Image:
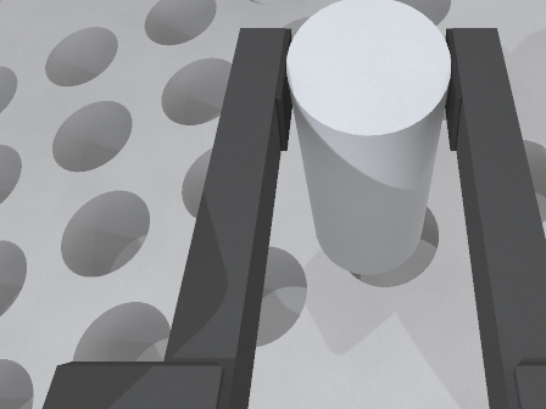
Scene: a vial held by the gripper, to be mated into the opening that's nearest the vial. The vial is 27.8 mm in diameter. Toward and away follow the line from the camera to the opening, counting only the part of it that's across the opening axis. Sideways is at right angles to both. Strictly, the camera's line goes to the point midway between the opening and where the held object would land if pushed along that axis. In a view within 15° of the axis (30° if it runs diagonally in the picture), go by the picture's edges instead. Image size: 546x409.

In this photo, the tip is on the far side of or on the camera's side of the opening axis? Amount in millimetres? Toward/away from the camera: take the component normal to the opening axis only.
camera's side, 13.1 mm
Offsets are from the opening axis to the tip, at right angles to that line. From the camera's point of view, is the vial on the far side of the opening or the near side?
The near side
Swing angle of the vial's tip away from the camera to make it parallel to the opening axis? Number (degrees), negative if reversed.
-9
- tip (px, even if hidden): (368, 222)
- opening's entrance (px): (388, 237)
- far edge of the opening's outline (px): (370, 196)
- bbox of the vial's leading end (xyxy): [320, 178, 416, 270]
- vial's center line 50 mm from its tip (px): (368, 134)
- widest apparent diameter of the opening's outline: 102 px
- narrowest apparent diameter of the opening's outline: 93 px
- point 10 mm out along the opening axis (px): (382, 223)
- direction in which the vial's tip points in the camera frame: [0.00, 0.53, 0.85]
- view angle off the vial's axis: 20 deg
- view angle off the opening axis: 27 deg
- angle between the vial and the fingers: 72 deg
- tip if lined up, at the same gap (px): (364, 177)
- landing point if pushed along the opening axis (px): (393, 279)
